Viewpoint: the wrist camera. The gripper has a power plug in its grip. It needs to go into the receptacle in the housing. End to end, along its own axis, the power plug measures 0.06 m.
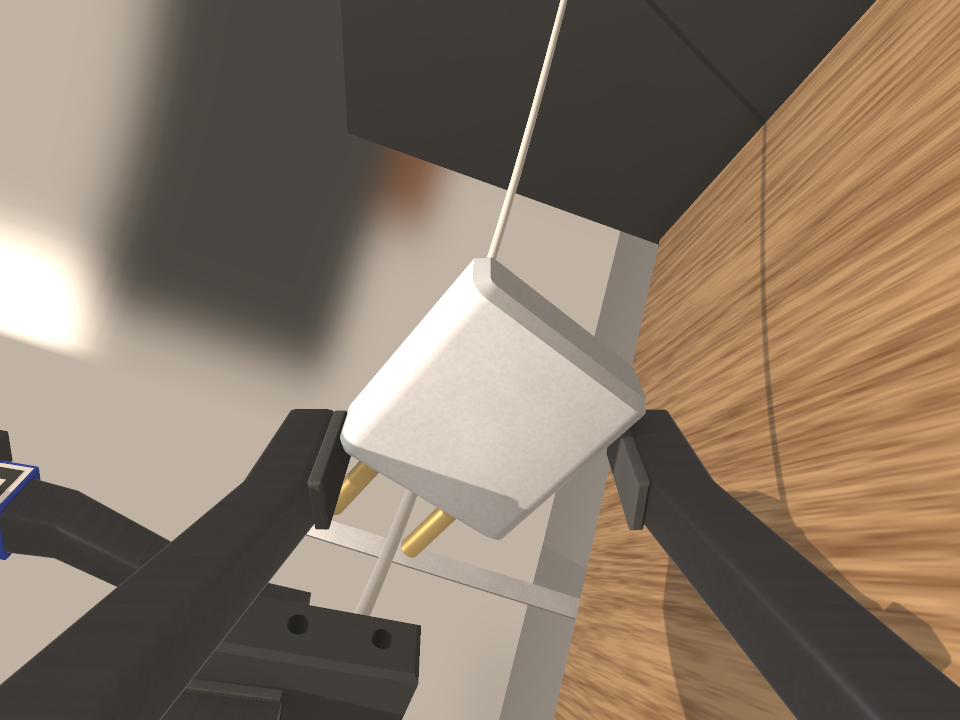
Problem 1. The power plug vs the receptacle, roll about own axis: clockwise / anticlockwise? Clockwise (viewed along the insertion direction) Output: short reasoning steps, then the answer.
Across its tip, its midline runs from (323, 502) to (415, 554)
Matched to the receptacle, that would run from (322, 504) to (416, 552)
So it's rolled about 3° clockwise
So: Clockwise
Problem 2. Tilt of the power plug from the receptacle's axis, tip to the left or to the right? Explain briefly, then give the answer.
Tip at (370, 529)
50 mm back along its center line: (529, 368)
If it were straight, that would be at (439, 322)
The difference has a component of 100.5 px to the right
At about 5.75 px/mm, that's 100.5 / 5.75 = 17.5 mm
Its back end leans asin(17.5 / 50) = 20° that way, so its tip points to the left
So: Left
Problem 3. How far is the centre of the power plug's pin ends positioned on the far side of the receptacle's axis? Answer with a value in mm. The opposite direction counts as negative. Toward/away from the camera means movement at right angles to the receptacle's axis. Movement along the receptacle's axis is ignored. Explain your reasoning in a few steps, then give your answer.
Tip at (370, 529), receptacle at (340, 631)
Gap along the axis ≈ 28.6 mm
Pushed straight in, it lands at (341, 617)
Its miss has a component of 14.0 px further from the camera
Scale that way ≈ 3.86 px/mm
Offset = 14.0 / 3.86 = 3.6 mm
So: 3.6
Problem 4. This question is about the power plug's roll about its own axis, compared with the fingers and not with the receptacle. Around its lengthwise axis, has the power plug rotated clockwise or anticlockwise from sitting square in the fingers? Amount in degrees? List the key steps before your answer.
Across its tip, its midline runs from (323, 502) to (415, 554)
Square in the fingers, that would run from (322, 502) to (415, 553)
So it's rolled about 1° clockwise
So: 1° clockwise
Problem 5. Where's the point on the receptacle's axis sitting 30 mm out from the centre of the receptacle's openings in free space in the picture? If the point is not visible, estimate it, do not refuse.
(372, 538)
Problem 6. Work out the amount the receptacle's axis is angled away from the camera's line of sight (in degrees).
37
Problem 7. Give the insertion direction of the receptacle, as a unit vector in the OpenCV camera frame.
[-0.32, 0.83, 0.46]
